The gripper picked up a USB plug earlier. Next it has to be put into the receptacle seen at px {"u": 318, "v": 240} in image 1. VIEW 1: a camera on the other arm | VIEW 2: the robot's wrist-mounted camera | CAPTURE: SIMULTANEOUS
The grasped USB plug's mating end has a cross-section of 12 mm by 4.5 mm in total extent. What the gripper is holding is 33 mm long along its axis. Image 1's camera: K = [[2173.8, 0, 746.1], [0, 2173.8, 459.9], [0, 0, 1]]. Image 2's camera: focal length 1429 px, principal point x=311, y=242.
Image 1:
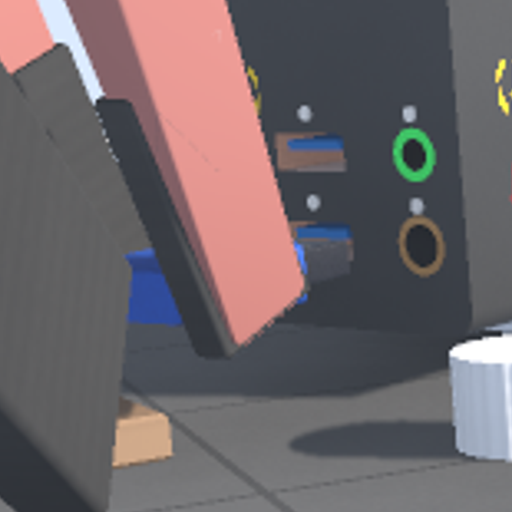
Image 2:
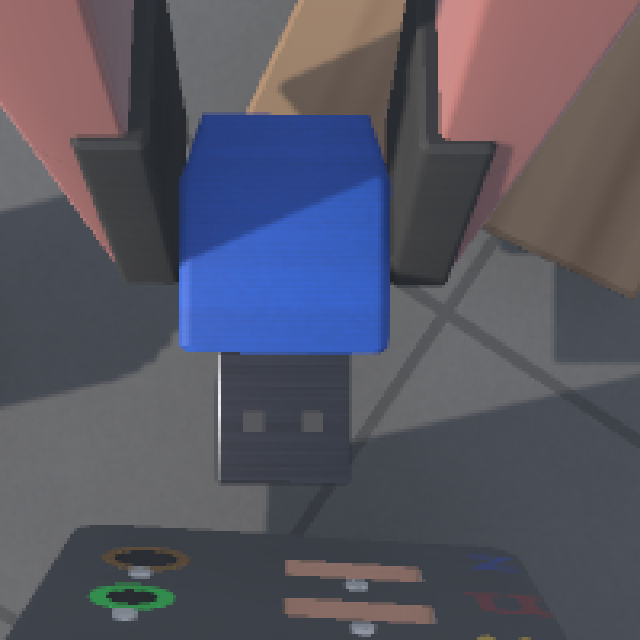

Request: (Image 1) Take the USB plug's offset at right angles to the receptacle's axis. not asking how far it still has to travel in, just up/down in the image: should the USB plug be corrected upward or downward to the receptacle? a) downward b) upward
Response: b

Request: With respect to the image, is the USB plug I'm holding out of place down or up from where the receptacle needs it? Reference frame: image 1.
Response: down

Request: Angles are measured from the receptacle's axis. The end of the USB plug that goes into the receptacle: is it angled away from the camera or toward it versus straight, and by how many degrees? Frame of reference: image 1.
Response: Away from the camera, 3°

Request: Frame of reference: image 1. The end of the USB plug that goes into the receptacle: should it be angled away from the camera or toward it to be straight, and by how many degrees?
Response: Toward the camera, 3°

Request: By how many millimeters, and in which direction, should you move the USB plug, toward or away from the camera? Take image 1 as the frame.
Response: 6.7 mm away from the camera
